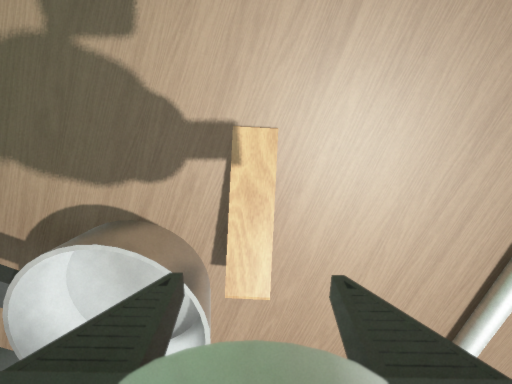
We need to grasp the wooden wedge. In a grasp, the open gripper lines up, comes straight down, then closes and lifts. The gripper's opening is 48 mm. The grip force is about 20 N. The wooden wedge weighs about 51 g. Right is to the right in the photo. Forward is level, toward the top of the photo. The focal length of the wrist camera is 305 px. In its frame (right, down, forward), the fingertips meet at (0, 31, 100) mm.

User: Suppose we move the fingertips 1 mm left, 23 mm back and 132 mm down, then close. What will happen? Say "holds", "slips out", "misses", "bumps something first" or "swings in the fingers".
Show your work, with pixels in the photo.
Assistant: Open fingertips: (224, 203) and (288, 204)
Their height above the table: 7 mm
Way in: clear.
The fingers overlap it by 16 mm from their tips.
Width at the pads: 32 mm
Once gripped, the pads press on it head-on.
Weight: about 51 g
Center of mass: (250, 230), 18 mm horizontally from the middle of where it's gripped
The pads can hold that.
Answer: holds

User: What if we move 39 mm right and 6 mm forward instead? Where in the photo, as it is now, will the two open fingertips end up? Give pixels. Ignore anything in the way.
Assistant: (304, 268) and (455, 271)

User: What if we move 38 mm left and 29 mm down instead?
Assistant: (110, 241) and (225, 243)
